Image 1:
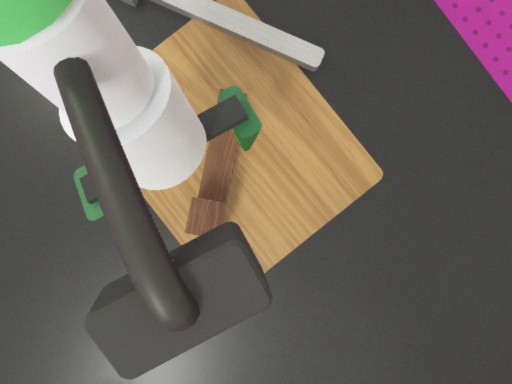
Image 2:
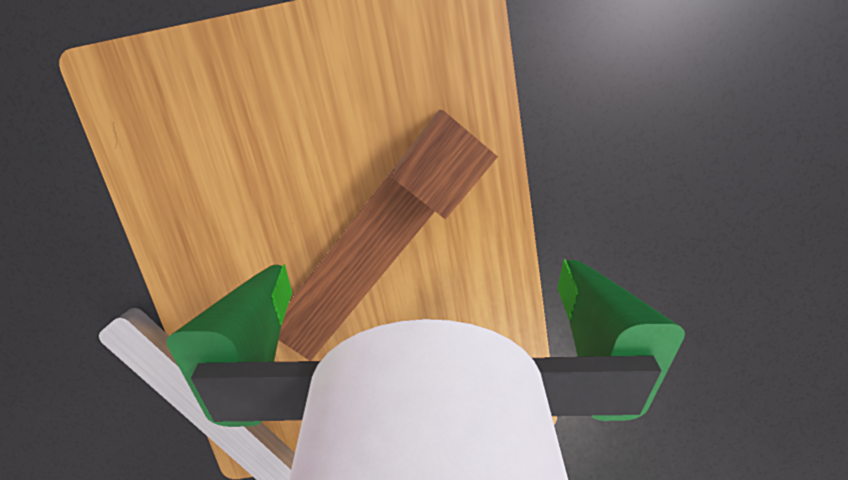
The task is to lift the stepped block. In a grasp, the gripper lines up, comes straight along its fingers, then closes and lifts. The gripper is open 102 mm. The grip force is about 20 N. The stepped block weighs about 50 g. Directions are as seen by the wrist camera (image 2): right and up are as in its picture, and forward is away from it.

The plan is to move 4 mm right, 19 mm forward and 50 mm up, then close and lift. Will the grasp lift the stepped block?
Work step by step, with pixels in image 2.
Open fingertips: (313, 155) and (556, 151)
Their height above the table: 36 mm
Way in: clear.
The fingers overlap it by 12 mm from their tips.
Width at the pads: 42 mm
Once gripped, the pads press on it head-on.
Weight: about 50 g
Center of mass: (395, 215)
The pads can hold that.
Answer: Yes.
